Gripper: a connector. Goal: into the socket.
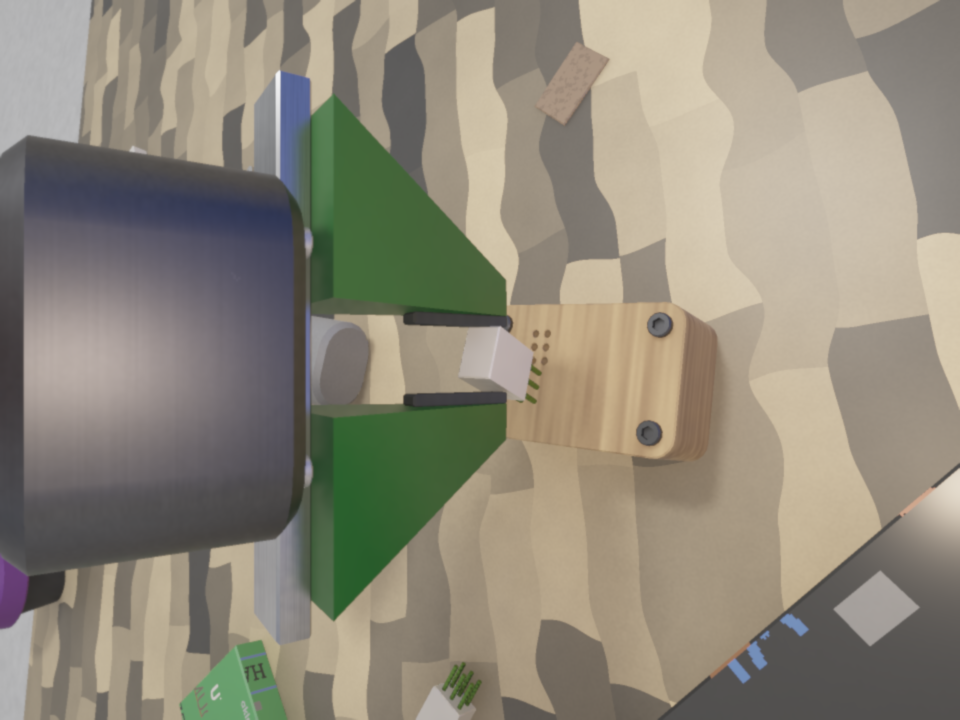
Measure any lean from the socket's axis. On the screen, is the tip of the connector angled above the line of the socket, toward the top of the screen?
No

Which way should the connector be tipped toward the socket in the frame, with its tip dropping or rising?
rising

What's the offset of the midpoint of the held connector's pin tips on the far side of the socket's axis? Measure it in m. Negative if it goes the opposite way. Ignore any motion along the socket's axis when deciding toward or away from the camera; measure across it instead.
-0.0055

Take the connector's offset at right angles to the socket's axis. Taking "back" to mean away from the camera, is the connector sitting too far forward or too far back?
too far forward

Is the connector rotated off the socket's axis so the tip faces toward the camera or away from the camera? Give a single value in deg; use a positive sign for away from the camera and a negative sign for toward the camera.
+3

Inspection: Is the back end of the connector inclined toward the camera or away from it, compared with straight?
The back end is inclined 3° toward the camera.

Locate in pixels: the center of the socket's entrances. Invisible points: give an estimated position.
(539, 347)

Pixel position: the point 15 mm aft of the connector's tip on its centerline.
(500, 366)

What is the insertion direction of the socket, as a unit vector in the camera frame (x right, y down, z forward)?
[0.60, 0.15, 0.78]

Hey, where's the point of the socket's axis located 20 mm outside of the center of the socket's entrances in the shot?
(493, 332)

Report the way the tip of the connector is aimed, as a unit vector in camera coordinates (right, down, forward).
[0.50, 0.32, 0.80]

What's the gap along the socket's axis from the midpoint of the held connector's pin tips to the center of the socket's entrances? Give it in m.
0.0076 m

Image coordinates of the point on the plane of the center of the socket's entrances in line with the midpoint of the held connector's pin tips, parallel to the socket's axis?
(546, 390)

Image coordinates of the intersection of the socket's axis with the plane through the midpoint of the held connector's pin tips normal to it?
(523, 341)
